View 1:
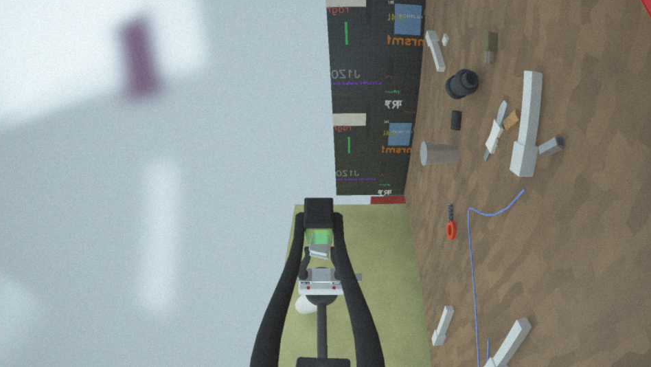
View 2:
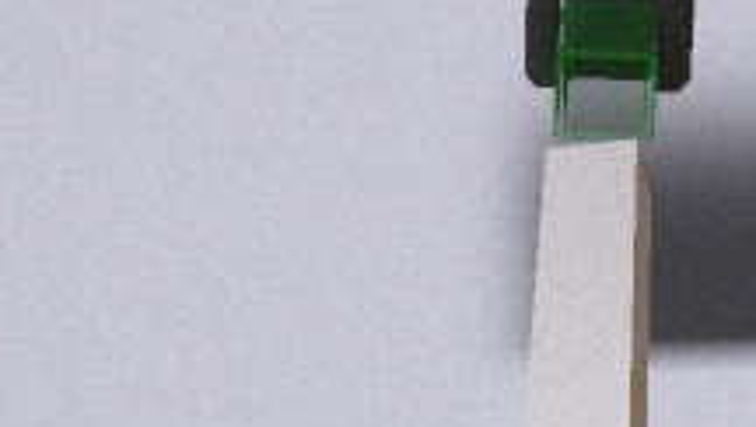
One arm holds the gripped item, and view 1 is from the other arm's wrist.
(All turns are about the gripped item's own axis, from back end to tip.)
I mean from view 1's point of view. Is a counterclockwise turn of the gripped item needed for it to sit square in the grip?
yes
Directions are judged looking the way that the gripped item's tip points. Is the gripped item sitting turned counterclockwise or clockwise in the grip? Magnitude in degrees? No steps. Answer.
12° counterclockwise
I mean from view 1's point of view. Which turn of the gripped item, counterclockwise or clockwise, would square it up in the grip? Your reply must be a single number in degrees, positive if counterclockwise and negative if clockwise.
12
